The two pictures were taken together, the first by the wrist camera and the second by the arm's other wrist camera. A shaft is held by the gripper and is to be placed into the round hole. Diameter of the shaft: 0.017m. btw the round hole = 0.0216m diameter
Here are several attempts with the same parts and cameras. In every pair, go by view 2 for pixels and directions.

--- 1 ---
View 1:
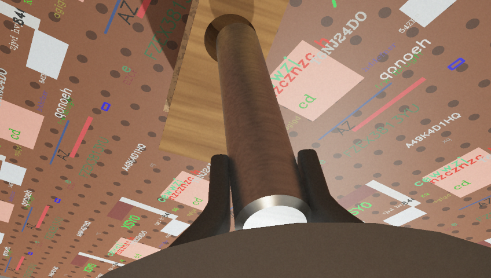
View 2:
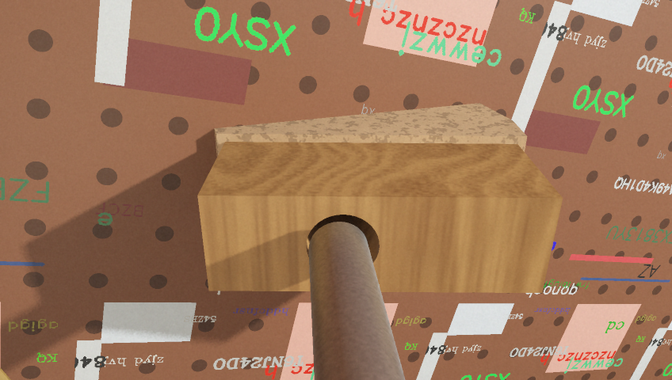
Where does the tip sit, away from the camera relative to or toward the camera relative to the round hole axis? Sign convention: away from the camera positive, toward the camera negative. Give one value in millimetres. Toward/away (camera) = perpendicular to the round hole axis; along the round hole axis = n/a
-2.2

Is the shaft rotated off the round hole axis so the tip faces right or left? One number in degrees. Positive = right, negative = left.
-3.9

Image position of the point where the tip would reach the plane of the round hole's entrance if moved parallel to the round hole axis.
(337, 240)

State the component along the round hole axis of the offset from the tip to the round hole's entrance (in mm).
3.3 mm

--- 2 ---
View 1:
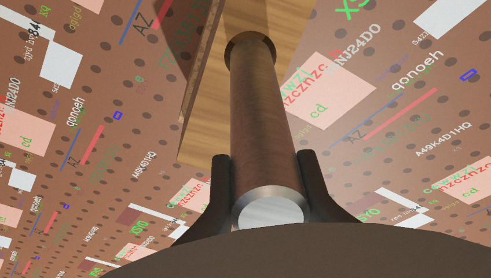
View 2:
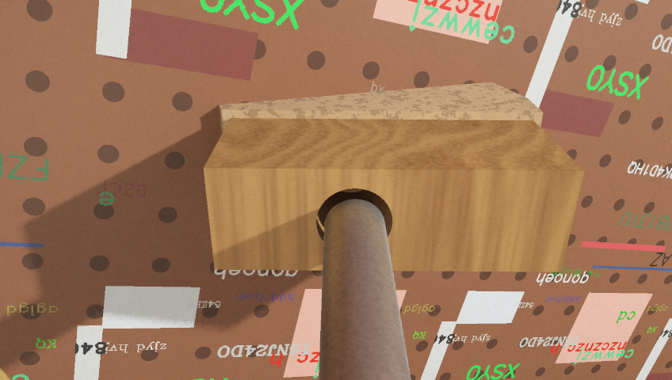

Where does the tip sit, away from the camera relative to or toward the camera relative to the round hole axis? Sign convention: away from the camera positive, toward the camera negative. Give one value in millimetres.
0.0

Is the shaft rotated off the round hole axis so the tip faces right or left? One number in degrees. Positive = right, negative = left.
0.0

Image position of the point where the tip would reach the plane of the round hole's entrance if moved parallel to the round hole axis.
(354, 222)

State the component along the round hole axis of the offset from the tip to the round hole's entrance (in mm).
0.4 mm
